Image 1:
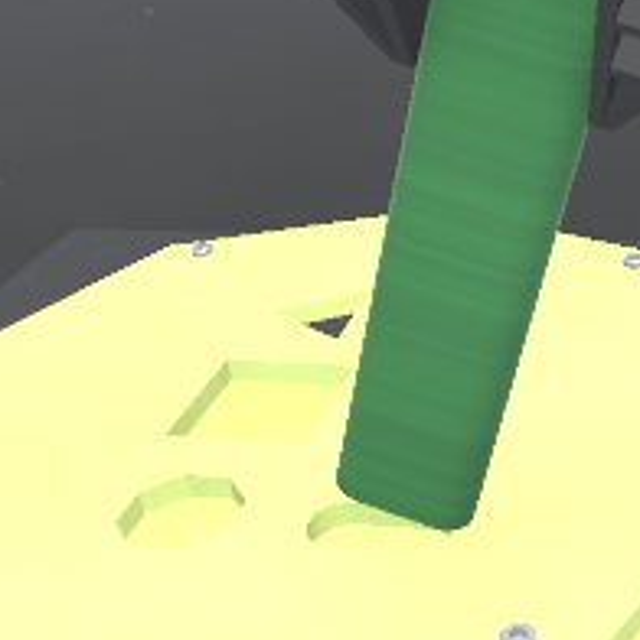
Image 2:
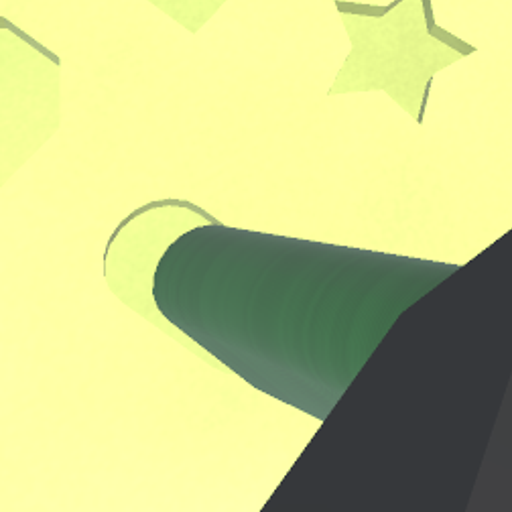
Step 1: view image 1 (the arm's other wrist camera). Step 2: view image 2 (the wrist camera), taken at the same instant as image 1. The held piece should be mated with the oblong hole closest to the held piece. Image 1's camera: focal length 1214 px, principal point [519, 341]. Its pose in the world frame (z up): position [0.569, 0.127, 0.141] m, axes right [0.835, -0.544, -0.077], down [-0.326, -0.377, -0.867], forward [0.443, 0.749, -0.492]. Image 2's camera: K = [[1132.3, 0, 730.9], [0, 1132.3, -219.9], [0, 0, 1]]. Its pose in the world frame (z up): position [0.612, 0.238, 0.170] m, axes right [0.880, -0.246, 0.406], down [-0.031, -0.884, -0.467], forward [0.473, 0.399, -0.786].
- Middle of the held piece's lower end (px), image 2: [246, 309]

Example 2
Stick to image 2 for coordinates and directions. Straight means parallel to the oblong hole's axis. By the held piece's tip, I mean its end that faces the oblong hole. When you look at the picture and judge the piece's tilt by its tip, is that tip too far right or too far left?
The tip is too far left.
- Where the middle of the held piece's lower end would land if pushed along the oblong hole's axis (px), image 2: [242, 315]
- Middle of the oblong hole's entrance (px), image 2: [206, 285]

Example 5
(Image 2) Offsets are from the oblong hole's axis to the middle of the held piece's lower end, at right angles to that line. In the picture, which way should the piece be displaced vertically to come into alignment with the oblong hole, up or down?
Up

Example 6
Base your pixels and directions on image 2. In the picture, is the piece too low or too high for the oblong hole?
It's too low in the picture.
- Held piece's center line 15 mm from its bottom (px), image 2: [302, 328]
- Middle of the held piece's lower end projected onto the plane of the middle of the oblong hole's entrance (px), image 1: [411, 530]

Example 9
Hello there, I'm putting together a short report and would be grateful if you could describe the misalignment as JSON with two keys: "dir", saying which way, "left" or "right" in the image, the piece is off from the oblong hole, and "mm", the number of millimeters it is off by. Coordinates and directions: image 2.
{"dir": "right", "mm": 4}

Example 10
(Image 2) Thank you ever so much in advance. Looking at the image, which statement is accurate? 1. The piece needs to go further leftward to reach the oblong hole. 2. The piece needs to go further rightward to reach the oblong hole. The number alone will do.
1
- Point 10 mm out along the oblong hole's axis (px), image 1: [369, 467]

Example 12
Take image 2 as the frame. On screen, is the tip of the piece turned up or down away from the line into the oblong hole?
up

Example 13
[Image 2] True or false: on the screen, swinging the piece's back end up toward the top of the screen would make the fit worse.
False
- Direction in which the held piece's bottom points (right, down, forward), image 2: [-0.63, 0.24, 0.74]
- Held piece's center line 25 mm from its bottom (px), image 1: [442, 343]
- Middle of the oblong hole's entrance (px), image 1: [379, 526]
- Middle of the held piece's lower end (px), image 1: [405, 494]

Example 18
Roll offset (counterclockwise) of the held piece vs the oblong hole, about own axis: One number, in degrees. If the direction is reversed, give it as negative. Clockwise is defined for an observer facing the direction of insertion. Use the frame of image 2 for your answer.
-1

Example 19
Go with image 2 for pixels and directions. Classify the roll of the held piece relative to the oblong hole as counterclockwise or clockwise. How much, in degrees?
1° clockwise
